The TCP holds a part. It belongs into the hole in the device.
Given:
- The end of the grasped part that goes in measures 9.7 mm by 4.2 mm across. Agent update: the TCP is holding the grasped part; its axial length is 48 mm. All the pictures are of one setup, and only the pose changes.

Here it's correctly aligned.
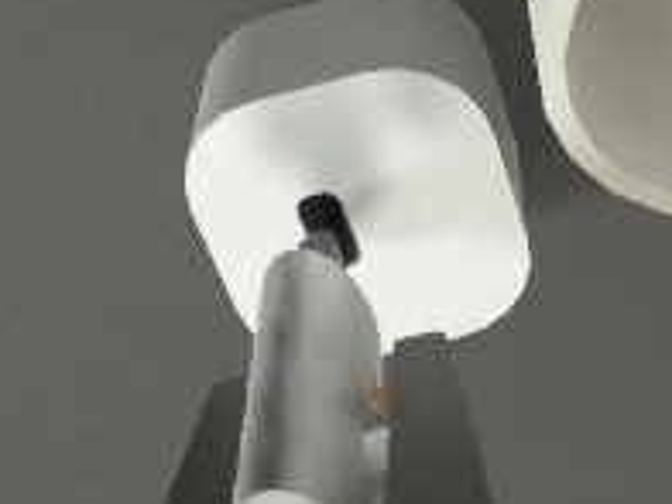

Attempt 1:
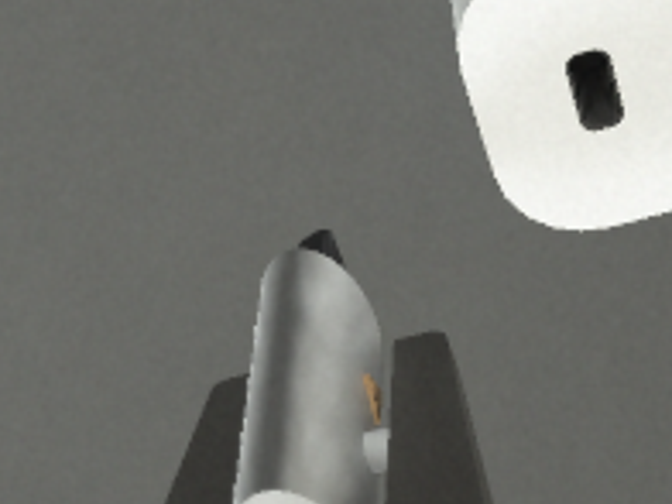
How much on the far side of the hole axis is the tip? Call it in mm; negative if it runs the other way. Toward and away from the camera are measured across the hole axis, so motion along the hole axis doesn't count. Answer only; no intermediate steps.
9

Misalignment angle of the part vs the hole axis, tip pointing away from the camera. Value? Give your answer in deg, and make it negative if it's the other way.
0

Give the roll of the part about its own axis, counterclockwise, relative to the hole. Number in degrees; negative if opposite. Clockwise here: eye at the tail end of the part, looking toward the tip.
0

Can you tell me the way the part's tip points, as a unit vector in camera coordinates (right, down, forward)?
[0.00, -0.55, 0.84]

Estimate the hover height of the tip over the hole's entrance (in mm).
12

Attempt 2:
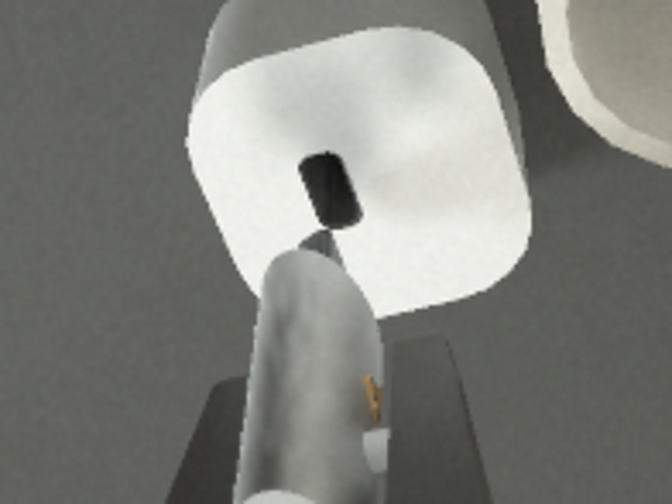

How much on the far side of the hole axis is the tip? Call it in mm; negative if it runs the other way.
4

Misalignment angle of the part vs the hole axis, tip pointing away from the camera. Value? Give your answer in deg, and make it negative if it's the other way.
0

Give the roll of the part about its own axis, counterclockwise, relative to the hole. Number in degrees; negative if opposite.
0

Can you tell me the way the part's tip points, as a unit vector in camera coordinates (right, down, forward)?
[0.00, -0.55, 0.84]

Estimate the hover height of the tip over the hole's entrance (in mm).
6

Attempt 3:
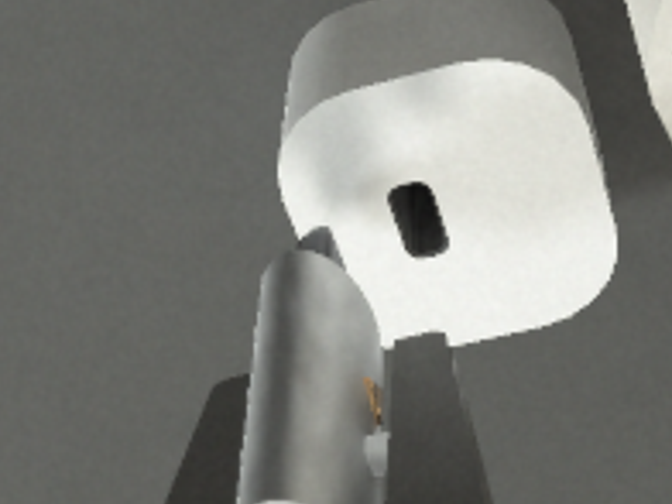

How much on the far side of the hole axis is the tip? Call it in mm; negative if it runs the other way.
0

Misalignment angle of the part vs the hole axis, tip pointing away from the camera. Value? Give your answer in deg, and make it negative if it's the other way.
-1

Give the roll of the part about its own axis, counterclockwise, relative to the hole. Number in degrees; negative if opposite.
0

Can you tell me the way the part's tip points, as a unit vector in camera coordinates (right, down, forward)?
[-0.01, -0.57, 0.82]

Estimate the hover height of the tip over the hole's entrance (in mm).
5

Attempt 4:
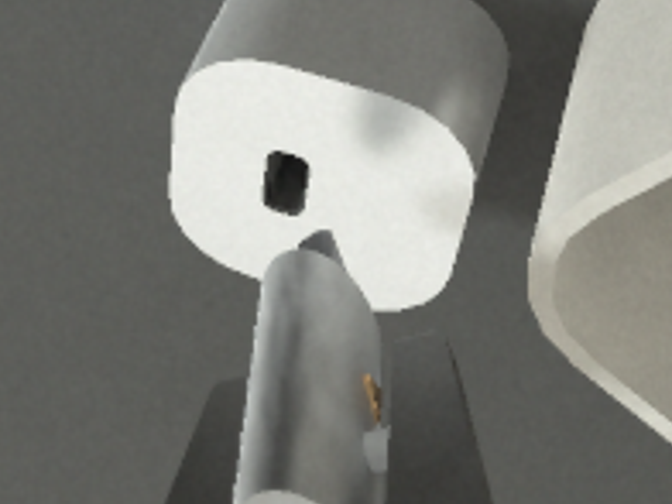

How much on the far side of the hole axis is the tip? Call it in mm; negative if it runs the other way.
-2

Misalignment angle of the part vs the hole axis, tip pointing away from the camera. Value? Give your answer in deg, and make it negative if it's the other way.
17

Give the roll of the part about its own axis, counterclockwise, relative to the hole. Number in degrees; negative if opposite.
27

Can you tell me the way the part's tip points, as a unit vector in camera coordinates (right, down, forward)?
[0.00, -0.55, 0.84]

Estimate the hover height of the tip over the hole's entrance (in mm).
9

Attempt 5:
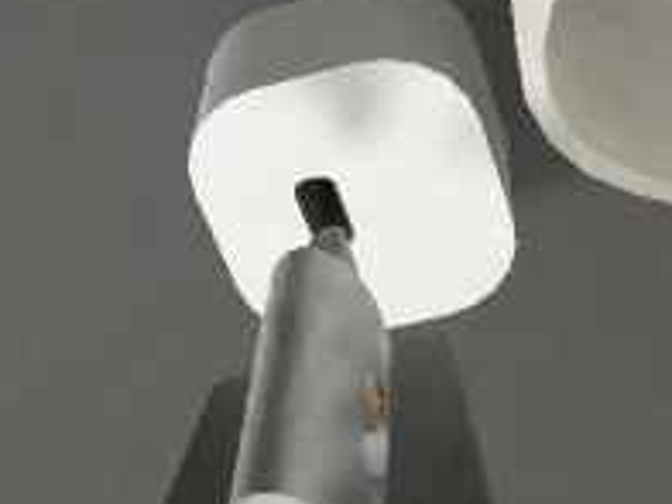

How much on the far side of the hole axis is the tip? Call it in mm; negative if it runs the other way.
-5

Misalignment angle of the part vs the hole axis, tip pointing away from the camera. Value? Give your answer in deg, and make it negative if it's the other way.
-1

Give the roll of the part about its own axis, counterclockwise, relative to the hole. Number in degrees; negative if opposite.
0

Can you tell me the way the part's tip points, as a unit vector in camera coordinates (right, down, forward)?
[0.04, -0.56, 0.83]

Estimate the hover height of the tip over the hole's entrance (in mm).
13
